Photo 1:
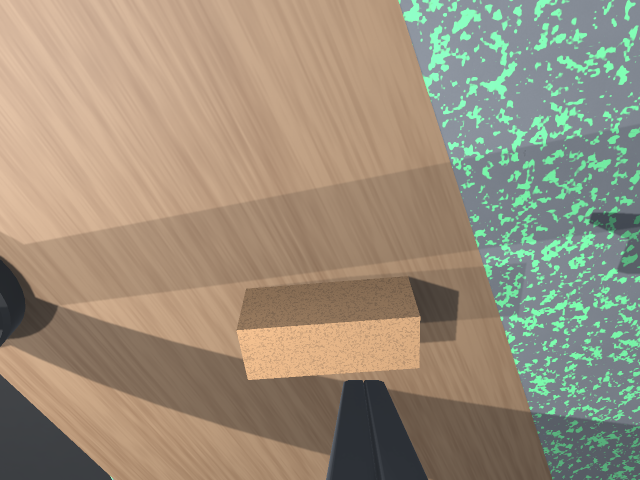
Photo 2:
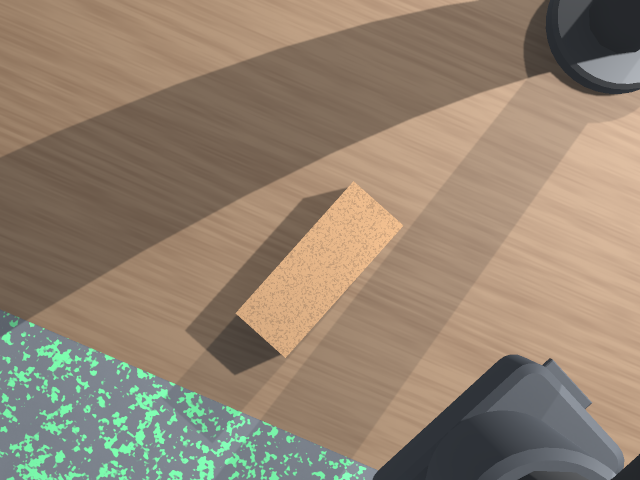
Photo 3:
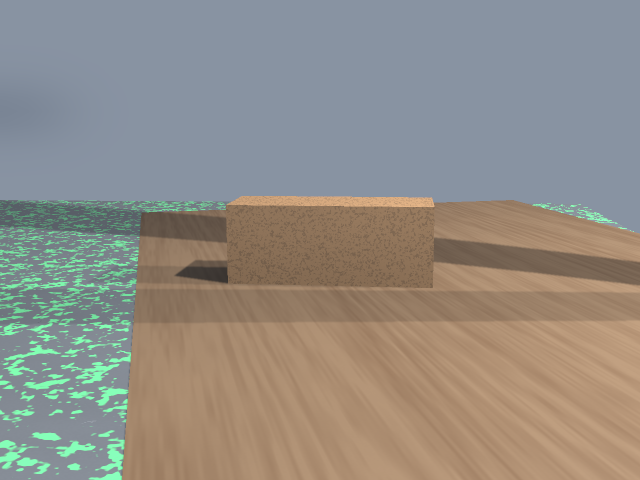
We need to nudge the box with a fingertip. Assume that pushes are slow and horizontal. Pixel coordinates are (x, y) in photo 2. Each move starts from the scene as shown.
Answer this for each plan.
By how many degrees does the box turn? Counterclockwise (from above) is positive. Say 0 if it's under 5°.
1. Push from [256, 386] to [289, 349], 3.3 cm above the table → 0
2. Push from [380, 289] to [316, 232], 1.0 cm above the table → 36
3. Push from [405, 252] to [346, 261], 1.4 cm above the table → 11
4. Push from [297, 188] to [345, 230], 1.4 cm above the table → -19
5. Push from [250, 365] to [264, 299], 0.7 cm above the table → -13
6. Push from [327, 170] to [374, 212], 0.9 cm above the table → -22
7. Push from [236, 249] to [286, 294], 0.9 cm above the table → 20
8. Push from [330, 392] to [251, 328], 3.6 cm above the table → -22
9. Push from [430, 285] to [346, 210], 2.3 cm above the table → 31
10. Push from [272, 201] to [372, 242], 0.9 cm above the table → -37
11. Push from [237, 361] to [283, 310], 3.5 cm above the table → 0
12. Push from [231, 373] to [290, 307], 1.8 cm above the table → 0
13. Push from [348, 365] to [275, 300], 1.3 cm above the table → -29
